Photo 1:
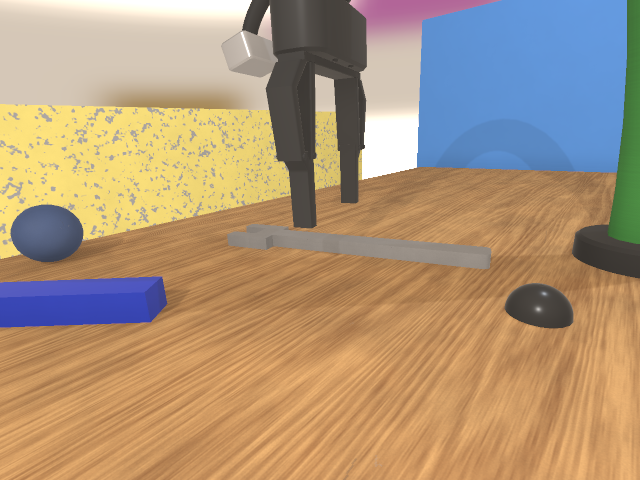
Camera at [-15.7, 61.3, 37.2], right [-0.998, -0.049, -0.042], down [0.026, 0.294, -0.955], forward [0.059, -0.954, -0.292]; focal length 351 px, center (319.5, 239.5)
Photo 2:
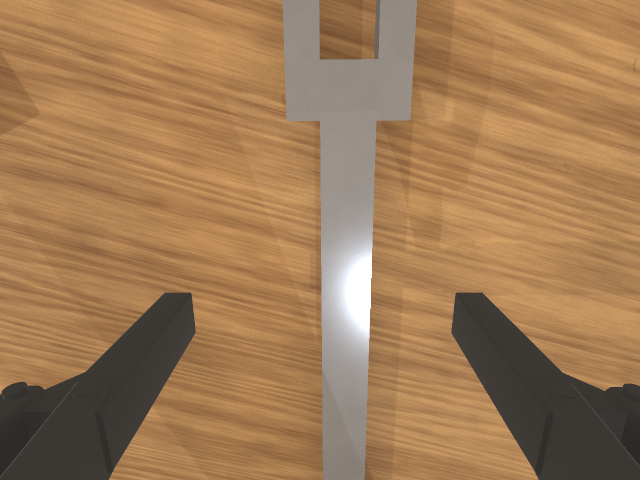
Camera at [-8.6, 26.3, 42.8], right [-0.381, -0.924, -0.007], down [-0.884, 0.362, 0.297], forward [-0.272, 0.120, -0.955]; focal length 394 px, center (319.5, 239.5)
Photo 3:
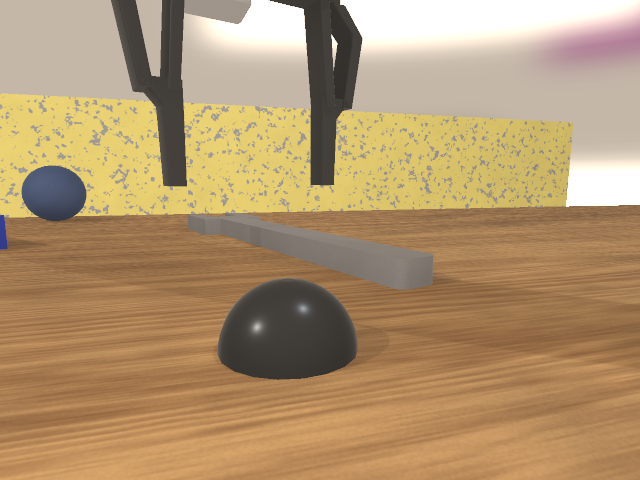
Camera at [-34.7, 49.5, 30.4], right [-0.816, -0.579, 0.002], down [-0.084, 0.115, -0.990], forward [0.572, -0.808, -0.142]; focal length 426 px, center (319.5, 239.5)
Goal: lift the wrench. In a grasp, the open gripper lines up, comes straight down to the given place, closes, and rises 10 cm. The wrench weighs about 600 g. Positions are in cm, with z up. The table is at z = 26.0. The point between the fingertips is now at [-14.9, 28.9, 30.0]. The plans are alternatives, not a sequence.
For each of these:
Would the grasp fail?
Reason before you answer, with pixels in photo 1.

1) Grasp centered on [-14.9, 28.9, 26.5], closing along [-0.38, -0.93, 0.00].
Open fingertips: [310, 264] and [348, 234]
Their height above the table: 0.5 cm
Way in: clear.
The fingers overlap it by 0.8 cm from their tips.
Width at the pads: 2.1 cm
Once gripped, the pads press on it head-on.
Weight: about 600 g
Center of mass: [335, 243], 0.1 cm horizontally from the middle of where it's gripped
The pads can hold that.
Answer: No.

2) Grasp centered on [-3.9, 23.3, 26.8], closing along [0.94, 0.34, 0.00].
Open fingertips: [193, 237] and [277, 227]
Their height above the table: 0.8 cm
Way in: clear.
The fingers overlap it by 0.5 cm from their tips.
They only catch its edge, so the first finger pushes it aside.
Answer: Yes.

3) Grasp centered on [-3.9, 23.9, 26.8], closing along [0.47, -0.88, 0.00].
Open fingertips: [226, 224] and [245, 243]
Their height above the table: 0.8 cm
Way in: clear.
The fingers overlap it by 0.4 cm from their tips.
They meet a corner or a slope.
That's too steep for friction to hold.
Answer: Yes.

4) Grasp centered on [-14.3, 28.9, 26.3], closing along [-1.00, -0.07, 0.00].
Open fingertips: [278, 252] and [374, 247]
Their height above the table: 0.3 cm
Way in: a finger hits the wrench at [375, 241].
Answer: Yes.

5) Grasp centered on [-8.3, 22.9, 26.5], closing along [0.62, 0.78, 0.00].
Open fingertips: [241, 242] and [303, 223]
Their height above the table: 0.5 cm
Way in: a finger hits the wrench at [240, 235].
Answer: Yes.
